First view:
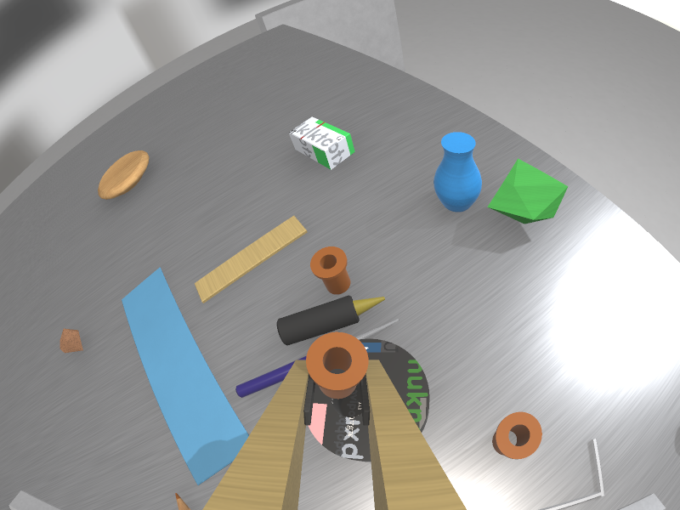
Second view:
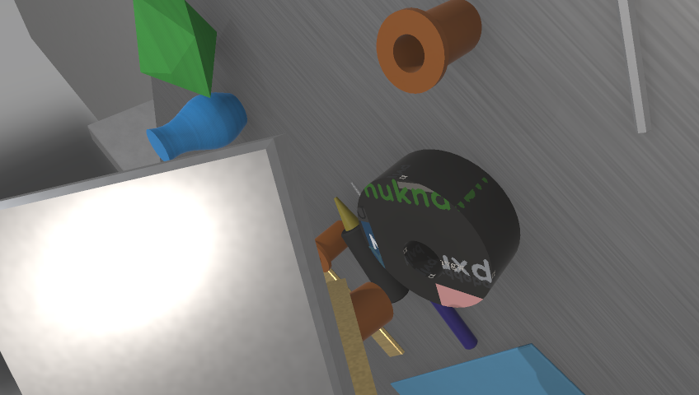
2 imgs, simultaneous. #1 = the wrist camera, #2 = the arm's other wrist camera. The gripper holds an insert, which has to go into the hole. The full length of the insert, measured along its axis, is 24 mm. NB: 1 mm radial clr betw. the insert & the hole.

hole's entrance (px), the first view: (350, 398)
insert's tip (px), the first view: (337, 380)
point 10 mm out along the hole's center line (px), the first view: (345, 394)
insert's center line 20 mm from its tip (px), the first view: (337, 364)
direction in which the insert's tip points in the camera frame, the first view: [0.00, 0.59, 0.81]
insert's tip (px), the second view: (376, 302)
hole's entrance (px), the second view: (422, 259)
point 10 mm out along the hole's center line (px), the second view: (407, 276)
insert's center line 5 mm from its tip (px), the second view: (366, 309)
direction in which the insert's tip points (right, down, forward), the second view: [0.74, -0.31, 0.59]
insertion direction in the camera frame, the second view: [0.66, -0.52, 0.54]
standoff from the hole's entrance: 24.9 mm
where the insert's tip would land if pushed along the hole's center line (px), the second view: (417, 258)
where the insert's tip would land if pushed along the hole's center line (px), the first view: (350, 393)

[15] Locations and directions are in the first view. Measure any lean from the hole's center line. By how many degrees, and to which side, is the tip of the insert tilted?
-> 13° to the left

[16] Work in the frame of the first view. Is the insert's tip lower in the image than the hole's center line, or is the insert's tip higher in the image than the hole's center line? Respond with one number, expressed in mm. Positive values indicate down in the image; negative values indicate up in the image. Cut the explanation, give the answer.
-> -2.5

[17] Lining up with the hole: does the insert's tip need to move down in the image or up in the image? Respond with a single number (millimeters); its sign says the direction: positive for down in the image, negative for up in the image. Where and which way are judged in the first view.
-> +2.5
